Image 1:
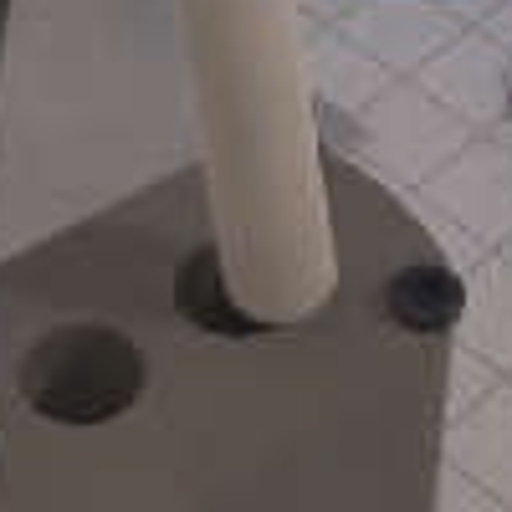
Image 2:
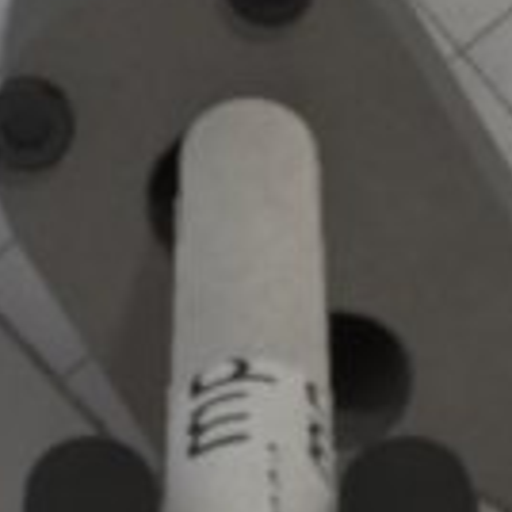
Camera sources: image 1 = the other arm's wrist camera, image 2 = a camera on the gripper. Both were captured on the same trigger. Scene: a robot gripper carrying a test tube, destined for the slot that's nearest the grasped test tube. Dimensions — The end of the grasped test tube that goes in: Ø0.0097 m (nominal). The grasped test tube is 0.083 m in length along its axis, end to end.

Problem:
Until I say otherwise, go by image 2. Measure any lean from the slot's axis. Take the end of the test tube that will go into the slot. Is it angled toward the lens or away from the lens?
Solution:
Toward the lens
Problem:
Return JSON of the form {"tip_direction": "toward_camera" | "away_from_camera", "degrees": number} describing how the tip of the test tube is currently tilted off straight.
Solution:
{"tip_direction": "toward_camera", "degrees": 8}
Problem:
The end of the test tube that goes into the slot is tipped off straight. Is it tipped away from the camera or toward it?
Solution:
toward
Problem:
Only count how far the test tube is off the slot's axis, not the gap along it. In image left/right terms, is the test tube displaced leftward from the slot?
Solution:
No
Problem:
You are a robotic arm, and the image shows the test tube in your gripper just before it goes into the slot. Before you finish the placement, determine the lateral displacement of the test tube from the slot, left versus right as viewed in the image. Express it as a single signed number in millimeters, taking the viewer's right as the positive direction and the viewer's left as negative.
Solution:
+2.2 mm
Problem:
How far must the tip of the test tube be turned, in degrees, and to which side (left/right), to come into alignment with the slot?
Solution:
2 degrees, left
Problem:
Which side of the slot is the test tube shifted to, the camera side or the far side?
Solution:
The camera side, 3.6 mm.
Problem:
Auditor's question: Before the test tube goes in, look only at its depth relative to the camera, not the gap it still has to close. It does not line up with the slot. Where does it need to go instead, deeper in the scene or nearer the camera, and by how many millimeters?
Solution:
Deeper in the scene, 3.6 mm
